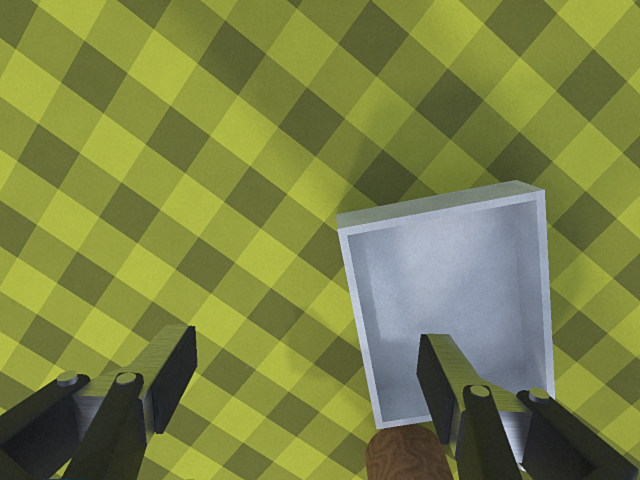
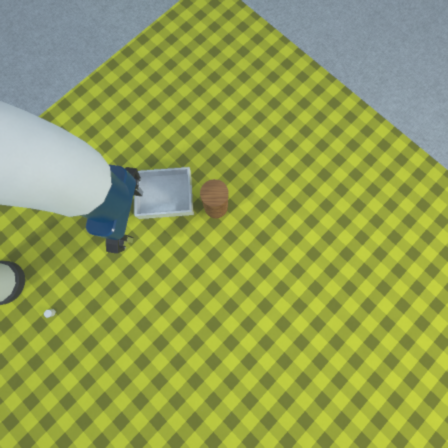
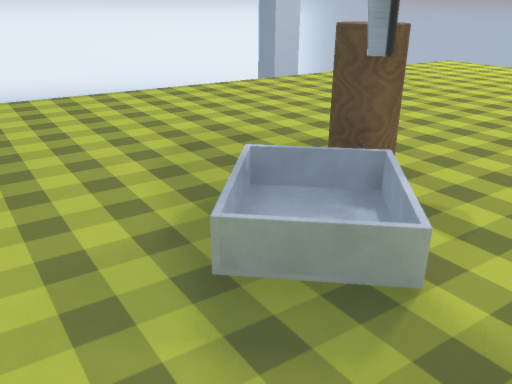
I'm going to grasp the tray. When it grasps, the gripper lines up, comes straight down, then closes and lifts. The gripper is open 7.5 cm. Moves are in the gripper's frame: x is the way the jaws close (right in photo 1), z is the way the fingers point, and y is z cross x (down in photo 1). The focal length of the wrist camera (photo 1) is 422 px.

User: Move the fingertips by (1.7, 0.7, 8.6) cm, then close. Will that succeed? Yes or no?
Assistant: Yes

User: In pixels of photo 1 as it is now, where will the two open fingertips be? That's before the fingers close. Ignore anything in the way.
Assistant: (276, 274) and (414, 279)

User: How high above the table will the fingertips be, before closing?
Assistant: 1.3 cm

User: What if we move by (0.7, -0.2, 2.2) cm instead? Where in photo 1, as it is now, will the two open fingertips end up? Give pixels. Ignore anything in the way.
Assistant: (231, 312) and (424, 319)

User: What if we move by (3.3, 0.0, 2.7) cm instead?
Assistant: (299, 313) and (486, 319)

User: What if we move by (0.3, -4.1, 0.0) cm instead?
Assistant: (198, 230) and (439, 239)

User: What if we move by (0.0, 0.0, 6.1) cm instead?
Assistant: (234, 278) and (391, 283)

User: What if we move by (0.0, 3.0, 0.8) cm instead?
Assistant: (207, 403) and (405, 410)

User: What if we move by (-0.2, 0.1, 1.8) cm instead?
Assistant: (204, 323) and (402, 330)

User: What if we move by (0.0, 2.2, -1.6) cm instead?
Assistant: (185, 432) and (421, 440)
